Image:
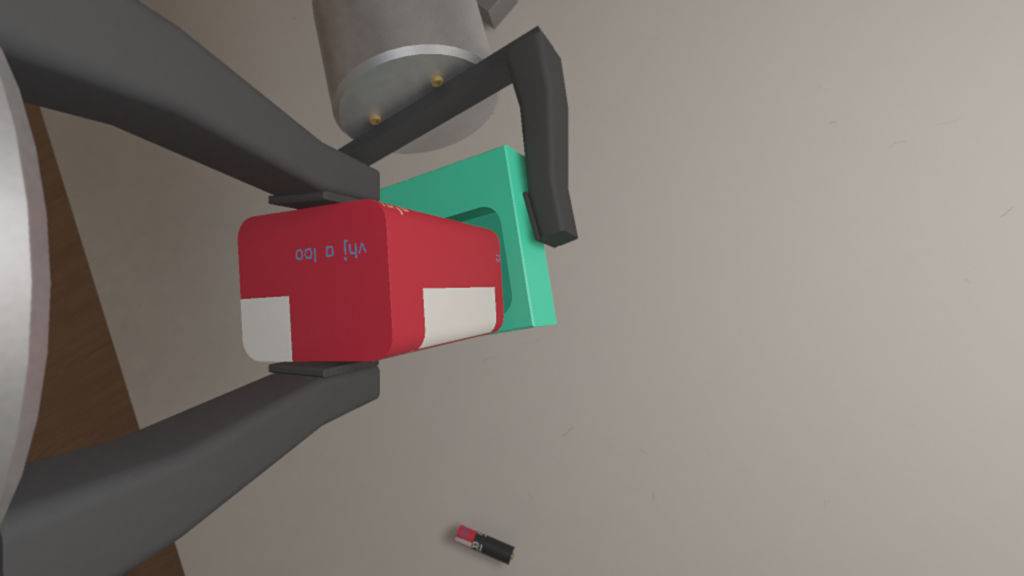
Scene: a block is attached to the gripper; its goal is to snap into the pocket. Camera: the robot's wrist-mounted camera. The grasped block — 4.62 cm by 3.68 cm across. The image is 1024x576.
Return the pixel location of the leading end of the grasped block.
[443, 284]
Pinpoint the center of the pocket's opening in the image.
[448, 271]
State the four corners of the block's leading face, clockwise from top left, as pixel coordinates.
[387, 239], [498, 227], [504, 333], [393, 335]
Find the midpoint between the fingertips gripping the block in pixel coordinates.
[353, 284]
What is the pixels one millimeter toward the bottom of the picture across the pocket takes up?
2.7
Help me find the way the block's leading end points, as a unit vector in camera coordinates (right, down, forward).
[0.36, -0.01, 0.93]
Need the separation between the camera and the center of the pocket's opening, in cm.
18.2 cm
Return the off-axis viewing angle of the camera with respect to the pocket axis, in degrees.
34
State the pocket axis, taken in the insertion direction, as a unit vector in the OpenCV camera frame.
[0.44, 0.02, 0.90]
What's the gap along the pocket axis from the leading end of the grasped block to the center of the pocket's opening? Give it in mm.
5.9 mm
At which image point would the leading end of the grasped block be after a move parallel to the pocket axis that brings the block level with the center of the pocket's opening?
[452, 284]
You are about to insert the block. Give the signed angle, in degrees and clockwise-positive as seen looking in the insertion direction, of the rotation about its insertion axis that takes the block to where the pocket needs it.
-7°
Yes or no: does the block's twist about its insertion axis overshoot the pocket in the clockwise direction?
Yes
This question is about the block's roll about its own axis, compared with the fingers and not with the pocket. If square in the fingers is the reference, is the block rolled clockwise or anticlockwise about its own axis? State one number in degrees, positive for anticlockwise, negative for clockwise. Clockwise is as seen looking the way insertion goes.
4
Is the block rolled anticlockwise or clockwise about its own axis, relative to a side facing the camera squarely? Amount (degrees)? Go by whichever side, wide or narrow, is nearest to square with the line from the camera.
3° anticlockwise
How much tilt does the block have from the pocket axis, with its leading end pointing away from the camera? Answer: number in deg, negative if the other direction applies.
5
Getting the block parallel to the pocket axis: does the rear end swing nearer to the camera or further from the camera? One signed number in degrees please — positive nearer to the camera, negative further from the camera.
-5
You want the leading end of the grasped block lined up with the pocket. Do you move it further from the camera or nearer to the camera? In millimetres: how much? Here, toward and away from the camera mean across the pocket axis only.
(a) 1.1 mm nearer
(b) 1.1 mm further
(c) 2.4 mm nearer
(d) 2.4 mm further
d
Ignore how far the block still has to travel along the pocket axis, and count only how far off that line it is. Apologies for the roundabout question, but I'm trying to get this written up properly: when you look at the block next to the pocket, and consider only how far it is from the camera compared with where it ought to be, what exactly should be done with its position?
Move it farther from the camera
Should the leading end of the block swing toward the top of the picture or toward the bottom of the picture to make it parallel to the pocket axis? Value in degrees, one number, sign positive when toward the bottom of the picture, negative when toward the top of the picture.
1
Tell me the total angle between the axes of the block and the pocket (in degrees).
5
